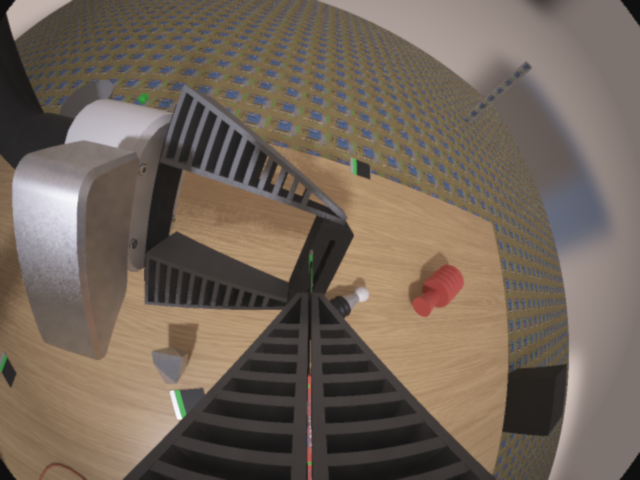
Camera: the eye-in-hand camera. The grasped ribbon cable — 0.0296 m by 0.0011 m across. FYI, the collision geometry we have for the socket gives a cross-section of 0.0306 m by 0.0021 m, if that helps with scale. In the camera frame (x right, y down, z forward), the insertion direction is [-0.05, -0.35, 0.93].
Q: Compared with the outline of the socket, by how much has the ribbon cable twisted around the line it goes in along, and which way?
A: Anticlockwise, 21°.
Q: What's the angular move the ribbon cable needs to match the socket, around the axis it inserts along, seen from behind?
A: 21 degrees clockwise
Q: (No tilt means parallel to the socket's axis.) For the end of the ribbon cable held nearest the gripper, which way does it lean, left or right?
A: left
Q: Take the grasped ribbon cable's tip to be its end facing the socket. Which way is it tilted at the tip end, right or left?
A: right
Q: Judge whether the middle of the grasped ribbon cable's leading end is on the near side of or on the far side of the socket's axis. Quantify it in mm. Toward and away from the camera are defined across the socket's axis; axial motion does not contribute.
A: 2.3 mm to the far side
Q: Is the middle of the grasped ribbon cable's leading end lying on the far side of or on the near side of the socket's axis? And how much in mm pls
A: 2.3 mm to the far side
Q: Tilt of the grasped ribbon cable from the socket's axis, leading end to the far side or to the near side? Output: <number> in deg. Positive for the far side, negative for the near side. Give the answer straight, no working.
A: 1
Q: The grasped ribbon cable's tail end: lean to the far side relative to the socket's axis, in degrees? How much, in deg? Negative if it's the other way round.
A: -1
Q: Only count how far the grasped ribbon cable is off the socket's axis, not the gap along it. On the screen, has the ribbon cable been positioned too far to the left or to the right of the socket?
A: It has been positioned too far to the left.
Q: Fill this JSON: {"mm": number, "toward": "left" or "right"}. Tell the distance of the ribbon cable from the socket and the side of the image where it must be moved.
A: {"mm": 3.3, "toward": "right"}
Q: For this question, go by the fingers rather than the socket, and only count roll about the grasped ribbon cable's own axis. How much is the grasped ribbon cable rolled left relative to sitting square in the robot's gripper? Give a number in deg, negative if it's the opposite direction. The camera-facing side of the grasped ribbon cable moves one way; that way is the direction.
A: 0
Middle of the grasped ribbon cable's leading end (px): (310, 284)
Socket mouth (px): (318, 273)
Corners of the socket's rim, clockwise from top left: (330, 240), (335, 241), (307, 301), (302, 300)
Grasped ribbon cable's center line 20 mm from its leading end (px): (309, 314)
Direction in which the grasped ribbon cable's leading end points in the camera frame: [-0.01, -0.33, 0.94]
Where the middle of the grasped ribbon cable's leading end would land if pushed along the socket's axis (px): (310, 278)
